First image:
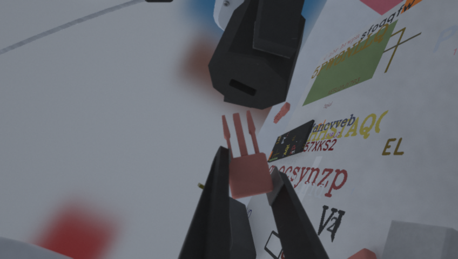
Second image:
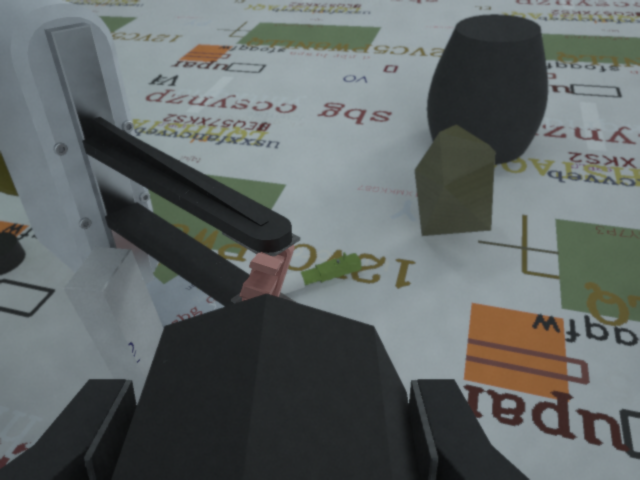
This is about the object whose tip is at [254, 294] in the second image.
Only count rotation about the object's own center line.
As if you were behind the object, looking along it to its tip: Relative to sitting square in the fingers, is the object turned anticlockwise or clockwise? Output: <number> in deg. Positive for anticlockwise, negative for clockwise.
18.0
